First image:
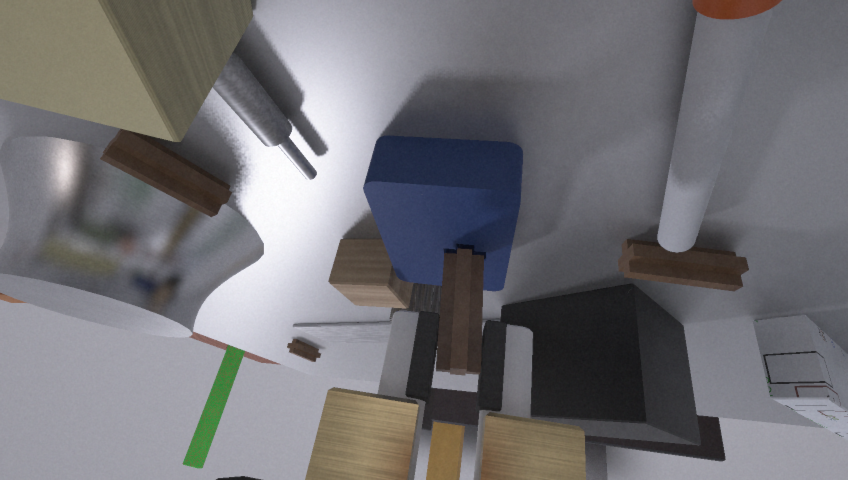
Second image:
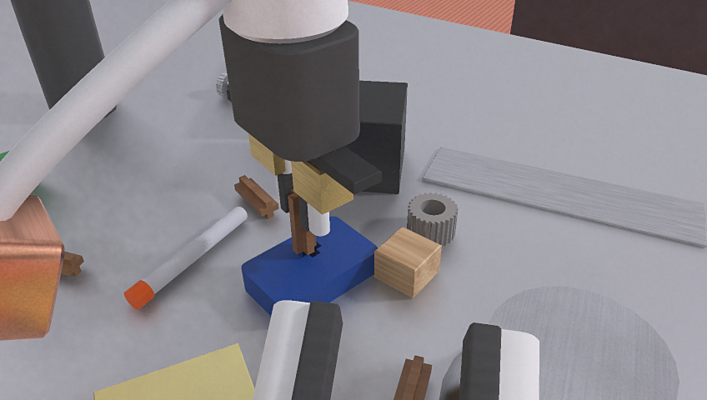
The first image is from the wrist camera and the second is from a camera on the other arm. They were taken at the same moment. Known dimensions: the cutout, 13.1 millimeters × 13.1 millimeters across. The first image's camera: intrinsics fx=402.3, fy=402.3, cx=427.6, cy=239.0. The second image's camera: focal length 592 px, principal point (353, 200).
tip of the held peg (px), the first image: (463, 257)
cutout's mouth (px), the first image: (465, 254)
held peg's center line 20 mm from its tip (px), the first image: (460, 320)
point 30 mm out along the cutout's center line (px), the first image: (453, 348)
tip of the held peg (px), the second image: (304, 247)
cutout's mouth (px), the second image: (308, 248)
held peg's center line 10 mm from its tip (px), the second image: (303, 232)
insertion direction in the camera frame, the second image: [0.01, 0.79, 0.61]
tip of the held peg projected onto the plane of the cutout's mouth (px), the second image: (304, 251)
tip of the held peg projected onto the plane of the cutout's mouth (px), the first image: (464, 250)
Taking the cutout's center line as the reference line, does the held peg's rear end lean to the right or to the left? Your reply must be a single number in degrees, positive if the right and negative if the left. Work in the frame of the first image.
4
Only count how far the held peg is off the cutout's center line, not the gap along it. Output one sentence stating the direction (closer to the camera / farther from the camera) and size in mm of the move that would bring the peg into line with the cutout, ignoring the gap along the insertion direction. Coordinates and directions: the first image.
Move it 3 mm farther from the camera.
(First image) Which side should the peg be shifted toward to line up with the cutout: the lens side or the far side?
the far side
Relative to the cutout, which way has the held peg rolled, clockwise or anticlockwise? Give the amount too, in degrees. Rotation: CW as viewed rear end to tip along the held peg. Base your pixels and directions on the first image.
3° clockwise
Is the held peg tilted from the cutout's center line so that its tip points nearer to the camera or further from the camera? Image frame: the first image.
nearer
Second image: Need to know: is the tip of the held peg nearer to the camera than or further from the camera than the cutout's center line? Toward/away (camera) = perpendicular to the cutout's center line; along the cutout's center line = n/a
nearer
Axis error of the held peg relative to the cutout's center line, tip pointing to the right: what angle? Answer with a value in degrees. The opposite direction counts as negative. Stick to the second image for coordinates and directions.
0
